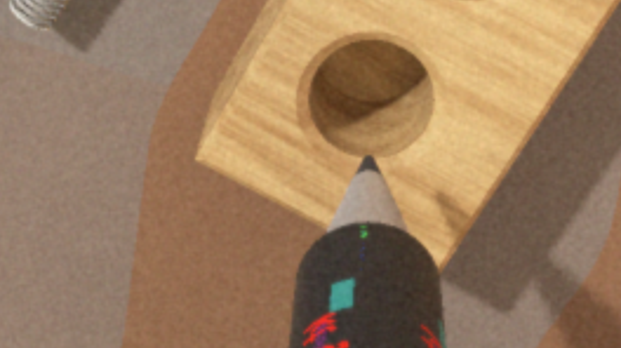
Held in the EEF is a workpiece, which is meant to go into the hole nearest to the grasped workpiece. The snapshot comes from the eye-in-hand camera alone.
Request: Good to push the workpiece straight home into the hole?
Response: Yes. It's lined up and straight, so guide it straight in.
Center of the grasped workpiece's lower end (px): (368, 160)
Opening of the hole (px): (371, 104)
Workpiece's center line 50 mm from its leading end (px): (367, 329)
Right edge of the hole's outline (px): (434, 104)
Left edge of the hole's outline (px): (307, 103)
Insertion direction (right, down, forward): [0.03, -0.37, 0.93]
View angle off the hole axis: 20°
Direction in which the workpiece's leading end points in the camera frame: [0.03, -0.37, 0.93]
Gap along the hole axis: 21.9 mm
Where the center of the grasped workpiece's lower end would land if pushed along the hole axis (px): (369, 107)
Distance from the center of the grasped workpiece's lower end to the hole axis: 0.7 mm
